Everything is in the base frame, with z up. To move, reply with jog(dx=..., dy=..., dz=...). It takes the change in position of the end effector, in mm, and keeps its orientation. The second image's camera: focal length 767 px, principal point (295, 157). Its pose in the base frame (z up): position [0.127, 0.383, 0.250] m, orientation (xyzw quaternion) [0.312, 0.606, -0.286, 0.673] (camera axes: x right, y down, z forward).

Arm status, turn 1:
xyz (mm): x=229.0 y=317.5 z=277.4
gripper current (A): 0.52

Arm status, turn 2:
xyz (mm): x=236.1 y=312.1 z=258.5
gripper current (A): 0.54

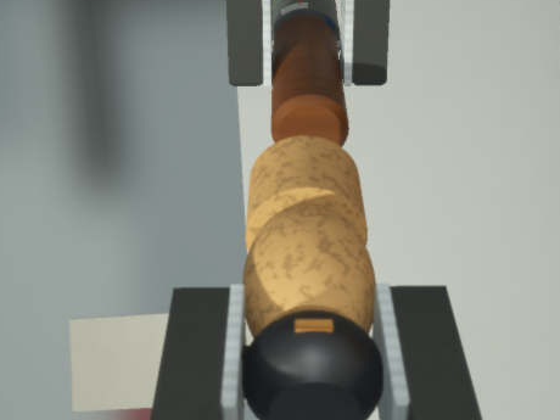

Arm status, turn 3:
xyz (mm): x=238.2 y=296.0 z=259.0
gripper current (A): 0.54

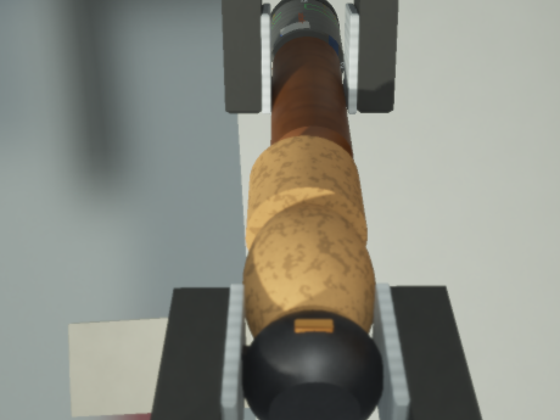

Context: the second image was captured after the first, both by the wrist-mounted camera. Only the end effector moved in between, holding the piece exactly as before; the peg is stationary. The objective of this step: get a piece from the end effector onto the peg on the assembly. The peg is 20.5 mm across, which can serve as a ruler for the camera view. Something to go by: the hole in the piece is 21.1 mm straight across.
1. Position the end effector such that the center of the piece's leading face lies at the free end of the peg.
jog(dx=4.4, dy=-10.3, dz=-1.6)
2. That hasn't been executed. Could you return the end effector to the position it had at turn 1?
jog(dx=-9.2, dy=21.5, dz=18.4)
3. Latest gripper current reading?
0.54 A
